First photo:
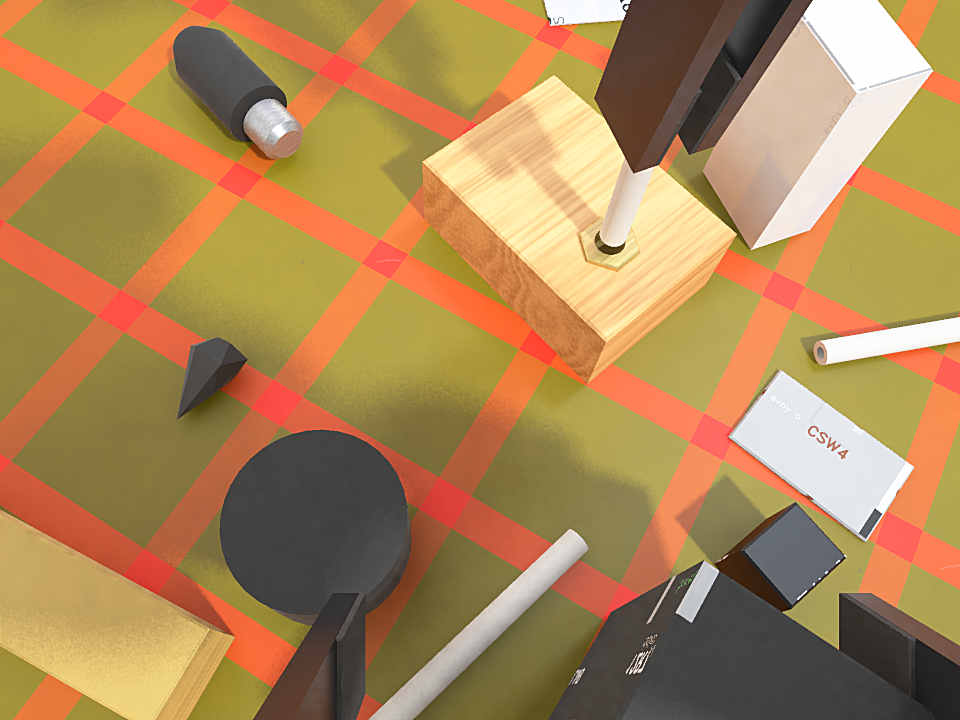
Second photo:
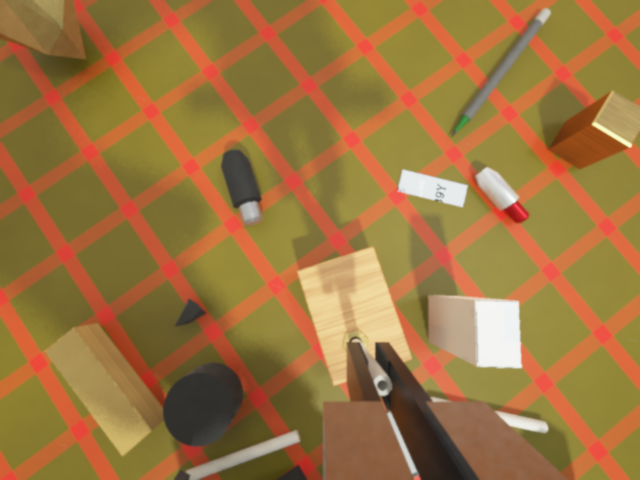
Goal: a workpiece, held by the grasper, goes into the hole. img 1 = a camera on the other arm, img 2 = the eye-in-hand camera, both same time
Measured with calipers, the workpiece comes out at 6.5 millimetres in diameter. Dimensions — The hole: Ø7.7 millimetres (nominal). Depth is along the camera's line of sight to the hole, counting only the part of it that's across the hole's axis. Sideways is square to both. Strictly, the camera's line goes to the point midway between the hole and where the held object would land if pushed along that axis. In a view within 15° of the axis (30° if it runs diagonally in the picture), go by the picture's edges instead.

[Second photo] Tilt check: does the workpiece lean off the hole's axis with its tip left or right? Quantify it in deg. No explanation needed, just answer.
0.0 degrees

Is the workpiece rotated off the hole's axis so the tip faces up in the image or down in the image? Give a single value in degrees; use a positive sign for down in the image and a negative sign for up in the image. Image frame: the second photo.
0.0

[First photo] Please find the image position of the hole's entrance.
(609, 241)

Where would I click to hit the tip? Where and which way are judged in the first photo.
(613, 235)

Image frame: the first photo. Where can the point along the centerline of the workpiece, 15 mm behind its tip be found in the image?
(626, 197)

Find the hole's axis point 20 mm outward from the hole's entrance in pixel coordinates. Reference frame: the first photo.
(627, 192)

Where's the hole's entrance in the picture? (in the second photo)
(355, 343)

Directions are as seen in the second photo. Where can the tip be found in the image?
(356, 345)

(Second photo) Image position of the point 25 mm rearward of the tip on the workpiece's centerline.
(362, 355)

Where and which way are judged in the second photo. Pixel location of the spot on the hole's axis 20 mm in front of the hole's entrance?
(360, 351)

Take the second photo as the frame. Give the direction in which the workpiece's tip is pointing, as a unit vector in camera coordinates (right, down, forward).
[0.00, 0.12, 0.99]

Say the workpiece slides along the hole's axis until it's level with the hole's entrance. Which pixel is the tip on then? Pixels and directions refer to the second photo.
(355, 344)

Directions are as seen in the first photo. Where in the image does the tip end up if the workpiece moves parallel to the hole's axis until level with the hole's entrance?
(610, 242)

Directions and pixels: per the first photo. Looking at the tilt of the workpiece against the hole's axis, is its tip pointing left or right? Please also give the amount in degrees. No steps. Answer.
0.0 degrees
